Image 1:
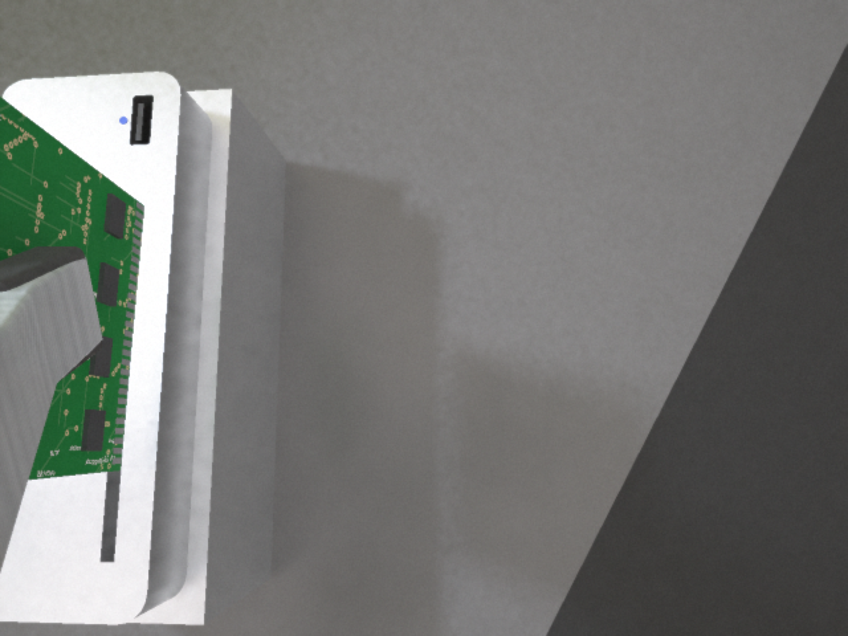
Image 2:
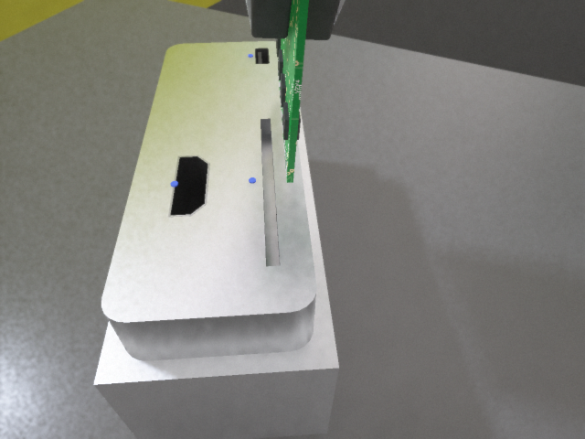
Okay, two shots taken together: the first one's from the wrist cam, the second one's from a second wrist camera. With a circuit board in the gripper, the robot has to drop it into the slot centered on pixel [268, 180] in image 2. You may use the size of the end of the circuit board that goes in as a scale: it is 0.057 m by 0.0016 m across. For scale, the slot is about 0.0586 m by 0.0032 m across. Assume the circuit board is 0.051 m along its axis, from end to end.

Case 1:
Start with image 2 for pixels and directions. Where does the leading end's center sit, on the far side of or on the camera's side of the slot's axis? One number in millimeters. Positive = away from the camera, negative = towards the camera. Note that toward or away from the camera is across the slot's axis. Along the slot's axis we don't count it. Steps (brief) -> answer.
Image 2: leading end at (284, 118), slot at (268, 180)
Image 1: leading end at (130, 333), slot at (117, 422)
Let g be the gap along the axis, d the offset away from image 2's camera, and s the offset to the right in image 2
s ≈ 4.9 mm
In image 2 it looks 17.8 mm out along the axis: 0.74 g + 0.67 d - 0.02 s = 17.8
In image 1 it looks -18.8 mm across the axis (down is positive): -1.0 d + 0.02 s = -18.8
Solving: g = 7.1 mm, d = 18.9 mm
Answer: 18.9
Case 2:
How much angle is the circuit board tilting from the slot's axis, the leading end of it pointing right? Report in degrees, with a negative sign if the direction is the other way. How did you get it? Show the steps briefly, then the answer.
Leading end at (284, 118)
20 mm back along its center line: (288, 52)
If it were straight, that would be at (283, 52)
The difference has a component of 4.7 px right
At about 3.86 px/mm, that's 4.7 / 3.86 = 1.2 mm
Its tail end leans asin(1.2 / 20) = 3° that way, so its leading end points left
Answer: -3
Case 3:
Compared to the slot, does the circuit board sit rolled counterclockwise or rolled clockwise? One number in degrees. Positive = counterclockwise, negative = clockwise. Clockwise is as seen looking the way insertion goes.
-1
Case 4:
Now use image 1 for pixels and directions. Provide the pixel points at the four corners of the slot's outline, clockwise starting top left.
(121, 292), (134, 291), (114, 562), (99, 562)
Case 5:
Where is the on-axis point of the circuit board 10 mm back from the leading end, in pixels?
(105, 325)
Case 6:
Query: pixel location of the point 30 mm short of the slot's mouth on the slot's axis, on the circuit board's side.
(19, 421)
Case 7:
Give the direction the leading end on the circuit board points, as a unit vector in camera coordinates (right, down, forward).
[0.04, 0.18, 0.98]
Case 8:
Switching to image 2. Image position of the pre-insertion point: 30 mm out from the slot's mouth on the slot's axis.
(263, 80)
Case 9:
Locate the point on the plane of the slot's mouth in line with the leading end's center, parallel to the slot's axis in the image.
(284, 138)
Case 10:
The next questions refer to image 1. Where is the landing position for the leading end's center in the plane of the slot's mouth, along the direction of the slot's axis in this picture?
(147, 337)
